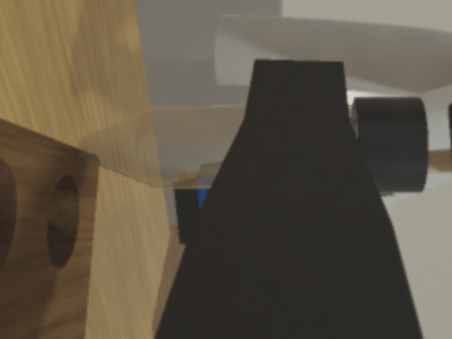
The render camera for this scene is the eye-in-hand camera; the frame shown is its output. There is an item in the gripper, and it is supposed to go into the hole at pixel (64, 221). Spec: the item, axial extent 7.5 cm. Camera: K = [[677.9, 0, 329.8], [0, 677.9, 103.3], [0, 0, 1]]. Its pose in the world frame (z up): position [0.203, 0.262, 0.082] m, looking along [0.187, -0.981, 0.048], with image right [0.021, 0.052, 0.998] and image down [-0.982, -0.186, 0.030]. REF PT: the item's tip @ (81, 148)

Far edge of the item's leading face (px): (84, 148)
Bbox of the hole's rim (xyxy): [47, 174, 79, 268]
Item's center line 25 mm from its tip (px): (196, 146)
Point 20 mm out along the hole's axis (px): (162, 223)
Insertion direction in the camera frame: [-1.00, -0.03, -0.05]
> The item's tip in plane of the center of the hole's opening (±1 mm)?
Yes
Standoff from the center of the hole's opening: 0 mm
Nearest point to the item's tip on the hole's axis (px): (65, 221)
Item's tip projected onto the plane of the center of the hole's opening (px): (80, 148)
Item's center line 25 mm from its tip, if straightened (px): (196, 151)
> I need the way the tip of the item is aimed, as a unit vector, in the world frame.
[-0.04, 0.01, -1.00]
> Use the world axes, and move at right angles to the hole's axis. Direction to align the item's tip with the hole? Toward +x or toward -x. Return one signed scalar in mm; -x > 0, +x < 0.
16
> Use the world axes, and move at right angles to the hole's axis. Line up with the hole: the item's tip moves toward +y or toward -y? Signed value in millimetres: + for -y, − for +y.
-6
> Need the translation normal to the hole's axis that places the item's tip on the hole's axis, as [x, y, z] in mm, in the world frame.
[-15.9, 5.9, 0.0]
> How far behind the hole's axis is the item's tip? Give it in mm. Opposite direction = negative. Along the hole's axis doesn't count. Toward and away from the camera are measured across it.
7
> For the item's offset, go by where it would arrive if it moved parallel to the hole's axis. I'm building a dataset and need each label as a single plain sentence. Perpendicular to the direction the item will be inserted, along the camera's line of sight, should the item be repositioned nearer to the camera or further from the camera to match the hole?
It should be repositioned nearer to the camera.
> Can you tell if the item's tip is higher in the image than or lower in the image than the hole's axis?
Higher
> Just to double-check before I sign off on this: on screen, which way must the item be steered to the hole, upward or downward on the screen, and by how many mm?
Downward, 16 mm
